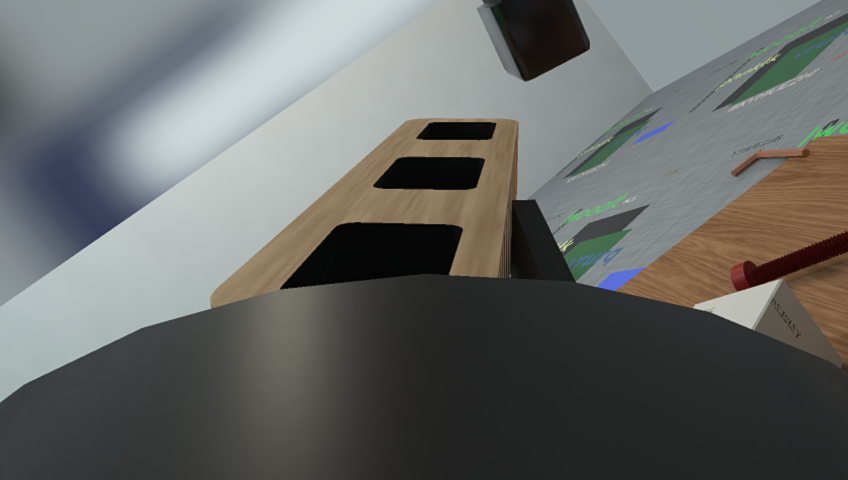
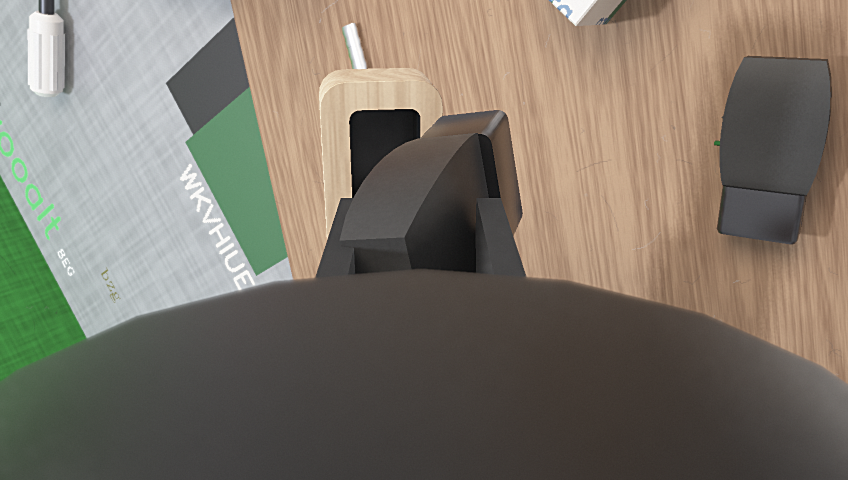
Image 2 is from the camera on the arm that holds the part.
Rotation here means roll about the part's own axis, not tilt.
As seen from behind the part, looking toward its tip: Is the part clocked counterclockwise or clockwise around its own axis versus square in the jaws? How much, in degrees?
Counterclockwise, 12 deg
